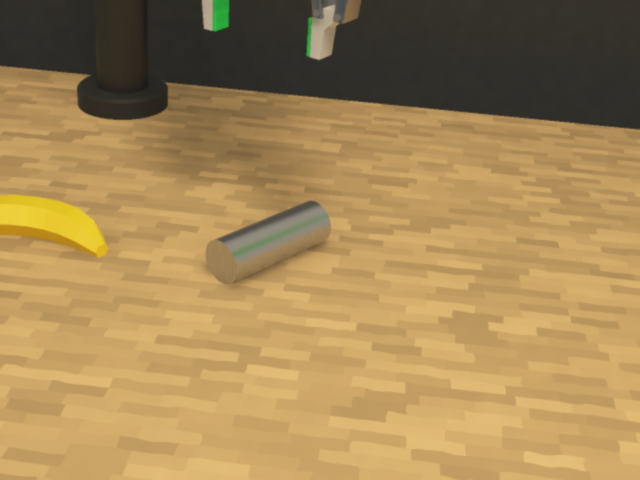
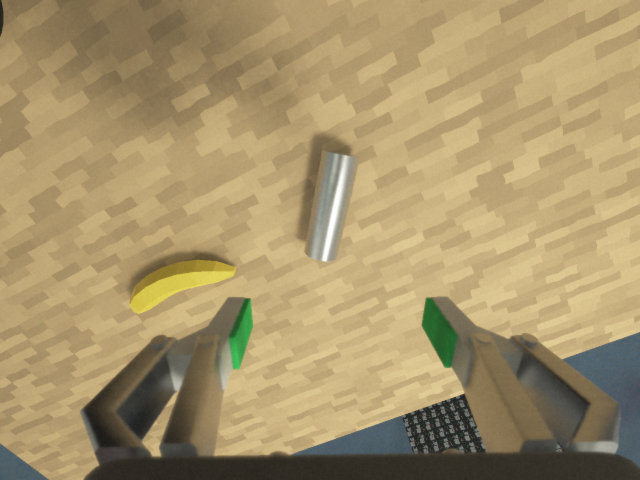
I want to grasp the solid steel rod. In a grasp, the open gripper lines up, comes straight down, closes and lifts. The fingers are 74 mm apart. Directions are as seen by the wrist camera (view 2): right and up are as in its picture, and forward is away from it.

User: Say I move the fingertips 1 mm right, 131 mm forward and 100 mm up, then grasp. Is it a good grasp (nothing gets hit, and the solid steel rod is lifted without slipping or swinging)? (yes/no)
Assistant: no

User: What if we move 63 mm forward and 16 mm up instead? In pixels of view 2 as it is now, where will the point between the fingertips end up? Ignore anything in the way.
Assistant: (331, 262)

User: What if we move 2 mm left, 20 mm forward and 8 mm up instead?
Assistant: (332, 285)
